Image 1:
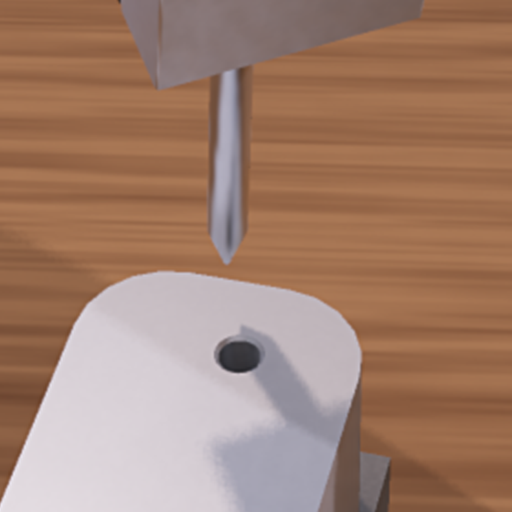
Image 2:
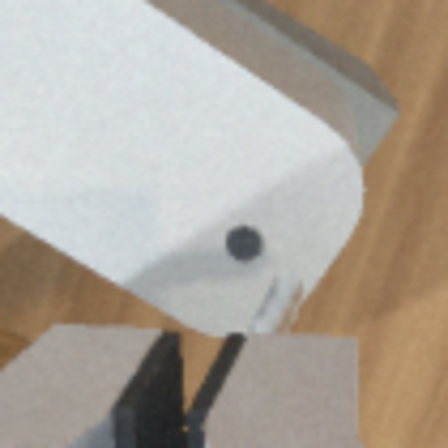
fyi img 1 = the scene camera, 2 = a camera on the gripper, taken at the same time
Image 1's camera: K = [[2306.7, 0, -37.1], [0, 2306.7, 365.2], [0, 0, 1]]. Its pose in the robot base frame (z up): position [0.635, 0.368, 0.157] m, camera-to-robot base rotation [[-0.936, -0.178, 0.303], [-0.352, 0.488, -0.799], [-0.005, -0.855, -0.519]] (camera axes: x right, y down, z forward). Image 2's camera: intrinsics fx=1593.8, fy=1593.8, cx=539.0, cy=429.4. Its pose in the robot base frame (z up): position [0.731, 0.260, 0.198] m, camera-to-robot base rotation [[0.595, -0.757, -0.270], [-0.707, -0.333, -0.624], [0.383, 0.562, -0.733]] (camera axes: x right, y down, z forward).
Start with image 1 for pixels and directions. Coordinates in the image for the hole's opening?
(239, 354)
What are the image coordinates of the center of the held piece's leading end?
(226, 262)
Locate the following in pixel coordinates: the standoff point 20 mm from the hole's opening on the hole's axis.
(232, 212)
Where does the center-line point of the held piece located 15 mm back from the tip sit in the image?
(228, 168)
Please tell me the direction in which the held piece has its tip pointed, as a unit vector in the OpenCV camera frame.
[0.08, 0.53, 0.84]
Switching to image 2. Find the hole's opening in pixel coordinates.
(244, 245)
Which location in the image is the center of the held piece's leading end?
(295, 273)
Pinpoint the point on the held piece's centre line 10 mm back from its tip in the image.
(280, 305)
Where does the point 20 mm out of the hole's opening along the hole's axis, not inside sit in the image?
(236, 306)
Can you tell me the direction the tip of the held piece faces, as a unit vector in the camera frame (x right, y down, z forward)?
[0.02, -0.42, 0.91]
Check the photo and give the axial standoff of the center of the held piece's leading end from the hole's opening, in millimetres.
7.0
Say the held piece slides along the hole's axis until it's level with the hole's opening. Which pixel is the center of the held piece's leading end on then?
(296, 253)
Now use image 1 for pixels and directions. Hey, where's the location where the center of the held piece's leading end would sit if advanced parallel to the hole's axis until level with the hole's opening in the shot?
(229, 309)
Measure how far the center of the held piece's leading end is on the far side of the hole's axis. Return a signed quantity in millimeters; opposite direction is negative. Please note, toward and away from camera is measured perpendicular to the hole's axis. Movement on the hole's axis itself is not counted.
5.9
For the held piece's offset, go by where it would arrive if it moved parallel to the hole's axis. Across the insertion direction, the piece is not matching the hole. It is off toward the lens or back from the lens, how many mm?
Back from the lens, 5.9 mm.
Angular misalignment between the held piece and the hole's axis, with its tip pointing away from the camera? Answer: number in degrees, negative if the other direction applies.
8
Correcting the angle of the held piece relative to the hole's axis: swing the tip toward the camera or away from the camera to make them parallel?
Toward
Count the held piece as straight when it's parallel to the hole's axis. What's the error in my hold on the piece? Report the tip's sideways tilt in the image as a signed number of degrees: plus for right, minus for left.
-3°
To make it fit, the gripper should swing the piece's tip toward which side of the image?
Right
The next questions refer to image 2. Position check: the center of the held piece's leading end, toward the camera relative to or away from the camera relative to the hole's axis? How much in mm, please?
0.4 mm away
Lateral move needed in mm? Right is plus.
-5.9 mm
